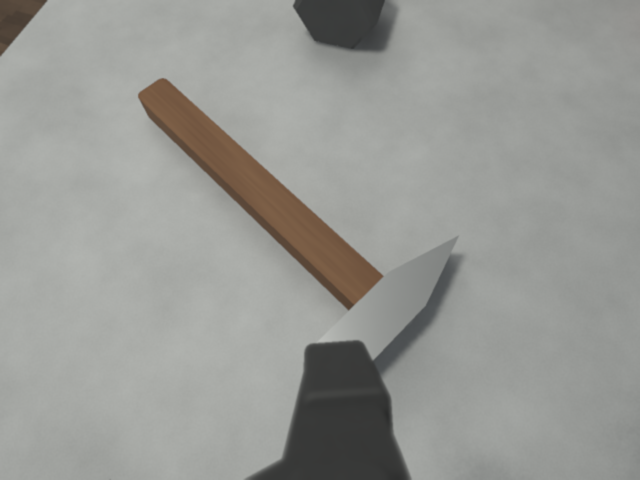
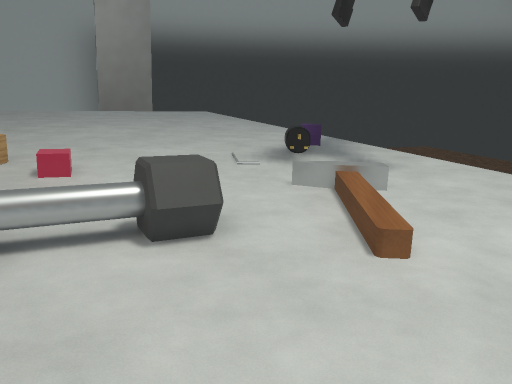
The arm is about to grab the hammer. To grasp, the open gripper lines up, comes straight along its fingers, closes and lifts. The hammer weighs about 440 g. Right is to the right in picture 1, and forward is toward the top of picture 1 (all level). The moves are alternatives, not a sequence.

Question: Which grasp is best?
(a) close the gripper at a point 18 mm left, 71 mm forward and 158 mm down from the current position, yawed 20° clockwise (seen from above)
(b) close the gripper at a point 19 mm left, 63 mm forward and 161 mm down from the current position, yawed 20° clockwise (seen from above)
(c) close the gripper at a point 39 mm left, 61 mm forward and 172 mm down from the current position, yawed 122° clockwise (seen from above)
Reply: (c)

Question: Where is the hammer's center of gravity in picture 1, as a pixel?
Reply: (365, 298)
